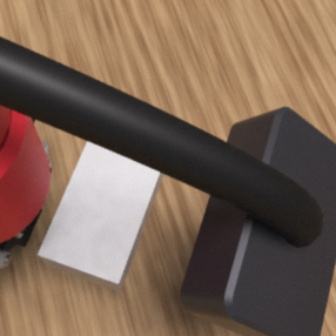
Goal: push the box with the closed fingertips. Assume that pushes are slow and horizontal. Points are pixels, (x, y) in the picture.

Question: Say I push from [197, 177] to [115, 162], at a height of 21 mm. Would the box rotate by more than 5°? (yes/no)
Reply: yes
